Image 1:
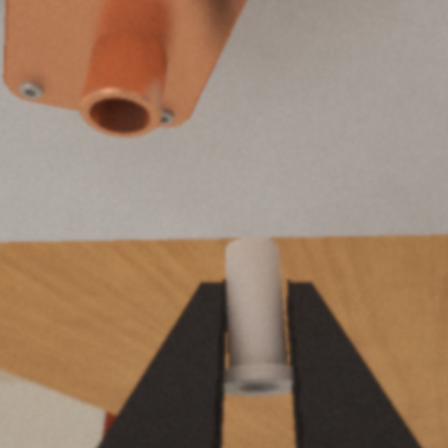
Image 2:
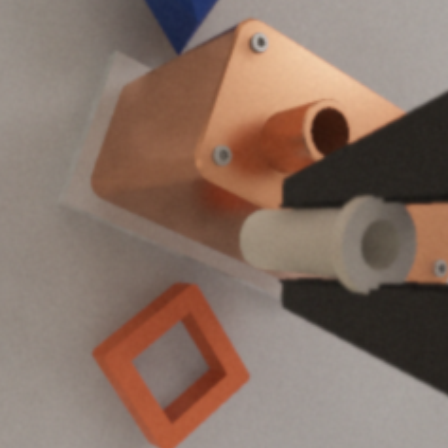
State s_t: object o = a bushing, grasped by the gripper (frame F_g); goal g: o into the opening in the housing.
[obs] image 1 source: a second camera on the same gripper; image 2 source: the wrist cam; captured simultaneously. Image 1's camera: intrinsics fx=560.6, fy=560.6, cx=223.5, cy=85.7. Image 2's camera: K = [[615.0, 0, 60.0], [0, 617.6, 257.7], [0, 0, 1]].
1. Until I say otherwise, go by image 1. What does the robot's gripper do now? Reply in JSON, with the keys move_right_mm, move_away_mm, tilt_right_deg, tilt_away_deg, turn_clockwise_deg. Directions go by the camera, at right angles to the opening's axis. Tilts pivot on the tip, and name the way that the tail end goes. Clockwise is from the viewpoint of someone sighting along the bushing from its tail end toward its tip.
{"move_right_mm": -24.0, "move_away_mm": -22.3, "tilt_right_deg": -2, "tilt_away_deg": 0, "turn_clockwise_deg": 0}
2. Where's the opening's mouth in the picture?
x=120, y=116
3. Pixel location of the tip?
x=252, y=248
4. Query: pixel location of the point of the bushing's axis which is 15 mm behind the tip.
x=256, y=335
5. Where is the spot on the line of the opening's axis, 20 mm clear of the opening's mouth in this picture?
x=100, y=232
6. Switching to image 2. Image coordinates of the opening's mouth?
x=330, y=132
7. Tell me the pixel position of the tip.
x=264, y=239
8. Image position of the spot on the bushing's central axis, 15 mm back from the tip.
x=334, y=242
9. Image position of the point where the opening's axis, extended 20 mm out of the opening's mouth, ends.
x=423, y=111
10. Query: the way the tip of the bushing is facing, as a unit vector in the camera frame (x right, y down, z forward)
[-0.36, -0.06, 0.93]
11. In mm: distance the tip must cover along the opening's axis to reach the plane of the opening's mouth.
12 mm
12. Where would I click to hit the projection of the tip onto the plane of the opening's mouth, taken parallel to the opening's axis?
x=221, y=239
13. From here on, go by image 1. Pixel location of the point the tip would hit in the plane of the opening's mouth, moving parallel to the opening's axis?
x=251, y=190
